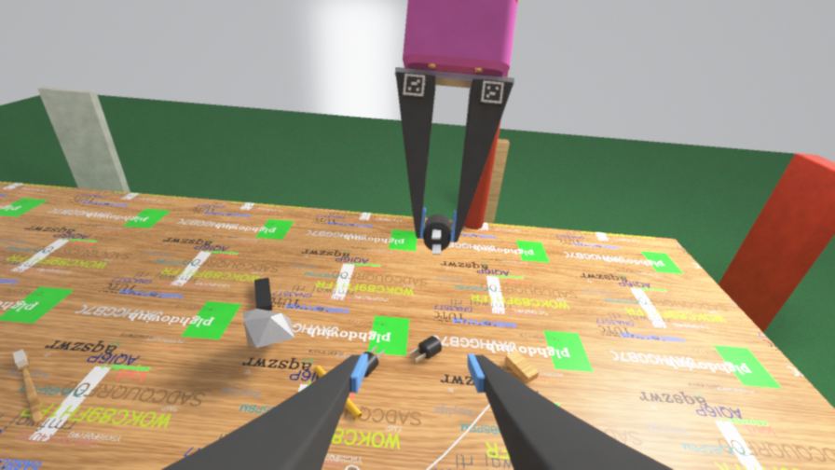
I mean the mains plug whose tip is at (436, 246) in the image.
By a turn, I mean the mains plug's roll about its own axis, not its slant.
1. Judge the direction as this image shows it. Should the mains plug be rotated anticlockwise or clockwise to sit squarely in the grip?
clockwise

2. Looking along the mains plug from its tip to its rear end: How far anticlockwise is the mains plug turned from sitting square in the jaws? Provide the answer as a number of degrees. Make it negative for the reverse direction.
+6

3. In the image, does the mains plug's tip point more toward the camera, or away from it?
toward

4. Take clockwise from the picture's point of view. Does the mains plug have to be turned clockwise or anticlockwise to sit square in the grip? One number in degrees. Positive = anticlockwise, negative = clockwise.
-6
